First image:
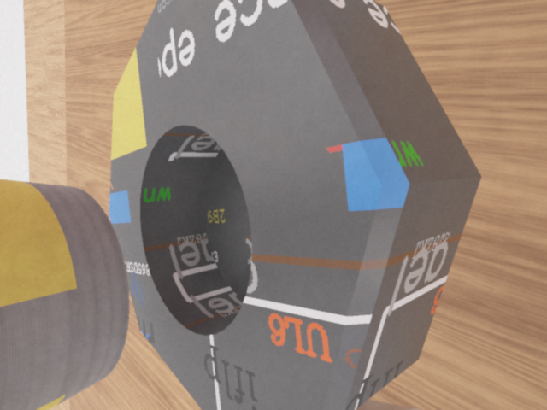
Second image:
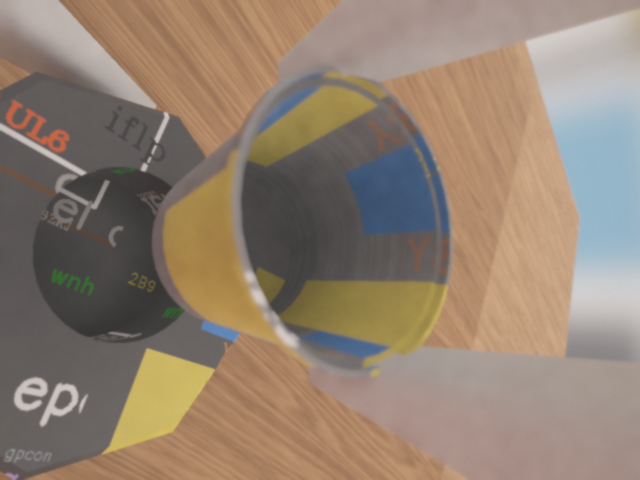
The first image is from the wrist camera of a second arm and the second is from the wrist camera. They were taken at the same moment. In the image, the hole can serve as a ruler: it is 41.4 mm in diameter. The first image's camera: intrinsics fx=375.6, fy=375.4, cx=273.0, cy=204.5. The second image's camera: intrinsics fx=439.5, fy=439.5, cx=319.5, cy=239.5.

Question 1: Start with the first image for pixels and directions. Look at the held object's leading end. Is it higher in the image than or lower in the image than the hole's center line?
lower
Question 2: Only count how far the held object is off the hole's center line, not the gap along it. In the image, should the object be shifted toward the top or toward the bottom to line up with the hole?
Toward the top
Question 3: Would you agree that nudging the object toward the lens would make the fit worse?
No
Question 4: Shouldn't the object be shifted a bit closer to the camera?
Yes
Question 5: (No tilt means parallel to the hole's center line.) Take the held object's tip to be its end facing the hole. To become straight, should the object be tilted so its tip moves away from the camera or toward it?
It should be tilted so its tip moves toward the camera.
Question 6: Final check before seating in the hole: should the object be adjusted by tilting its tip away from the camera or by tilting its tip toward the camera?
It should be adjusted by tilting its tip 11° toward the camera.
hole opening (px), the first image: x=184, y=230
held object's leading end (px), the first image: x=73, y=283
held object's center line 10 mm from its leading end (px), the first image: x=14, y=295
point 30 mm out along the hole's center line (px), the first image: x=0, y=258
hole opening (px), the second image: x=131, y=254
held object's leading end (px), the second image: x=230, y=244
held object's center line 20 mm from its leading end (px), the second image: x=279, y=235
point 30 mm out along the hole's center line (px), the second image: x=210, y=249
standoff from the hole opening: 17.7 mm
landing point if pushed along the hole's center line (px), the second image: x=186, y=247
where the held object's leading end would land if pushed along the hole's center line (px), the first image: x=158, y=265
